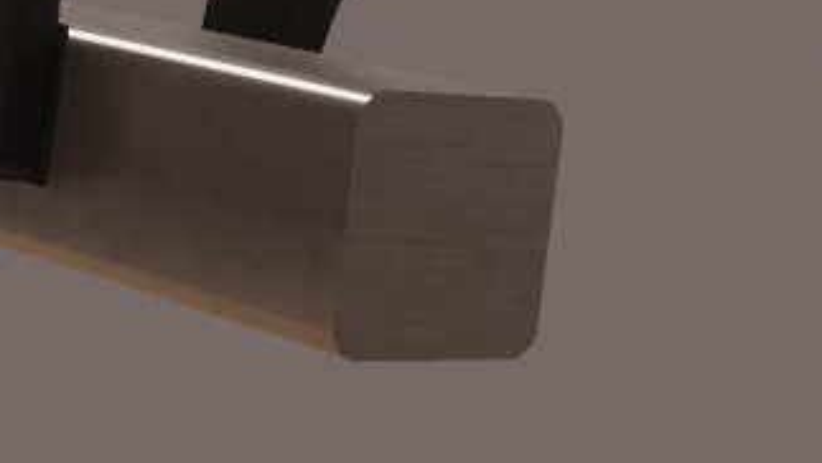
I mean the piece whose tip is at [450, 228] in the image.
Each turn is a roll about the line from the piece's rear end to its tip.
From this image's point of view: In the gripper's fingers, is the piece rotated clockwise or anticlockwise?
anticlockwise

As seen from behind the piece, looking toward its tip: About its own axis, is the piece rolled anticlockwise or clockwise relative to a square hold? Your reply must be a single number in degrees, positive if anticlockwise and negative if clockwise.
-3.0

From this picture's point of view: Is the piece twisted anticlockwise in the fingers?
yes
